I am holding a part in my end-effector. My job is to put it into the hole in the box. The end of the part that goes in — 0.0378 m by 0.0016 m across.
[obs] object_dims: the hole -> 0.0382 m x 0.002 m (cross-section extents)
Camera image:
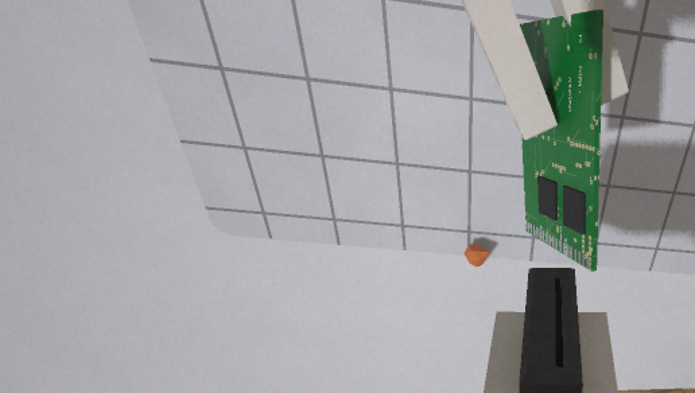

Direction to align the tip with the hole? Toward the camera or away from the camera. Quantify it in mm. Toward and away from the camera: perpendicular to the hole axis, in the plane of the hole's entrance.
toward, 15 mm

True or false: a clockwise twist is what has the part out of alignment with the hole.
False

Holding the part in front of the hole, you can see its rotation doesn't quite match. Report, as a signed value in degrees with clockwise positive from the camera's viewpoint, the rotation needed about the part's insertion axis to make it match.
+32 degrees

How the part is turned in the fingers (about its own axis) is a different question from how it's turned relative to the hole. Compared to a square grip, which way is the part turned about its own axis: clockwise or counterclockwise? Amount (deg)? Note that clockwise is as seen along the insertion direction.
counterclockwise, 21 degrees

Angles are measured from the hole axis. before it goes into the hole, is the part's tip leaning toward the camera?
yes

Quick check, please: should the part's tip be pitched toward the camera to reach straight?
No

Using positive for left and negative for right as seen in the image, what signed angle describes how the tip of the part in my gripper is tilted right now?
-2°

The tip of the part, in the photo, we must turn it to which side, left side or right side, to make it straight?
left
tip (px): (557, 249)
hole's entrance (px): (558, 315)
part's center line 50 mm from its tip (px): (554, 71)
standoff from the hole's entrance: 14 mm
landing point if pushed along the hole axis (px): (557, 284)
